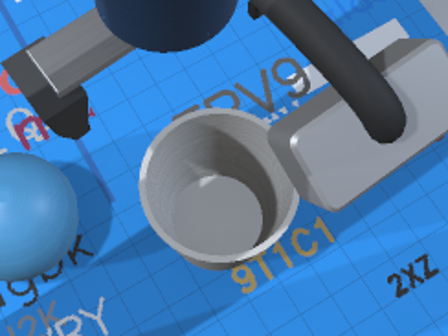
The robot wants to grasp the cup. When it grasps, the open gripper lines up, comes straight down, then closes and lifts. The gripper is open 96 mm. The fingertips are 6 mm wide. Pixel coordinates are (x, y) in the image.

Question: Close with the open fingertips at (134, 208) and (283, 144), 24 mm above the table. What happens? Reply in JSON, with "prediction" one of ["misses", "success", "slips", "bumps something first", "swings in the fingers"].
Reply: {"prediction": "success"}
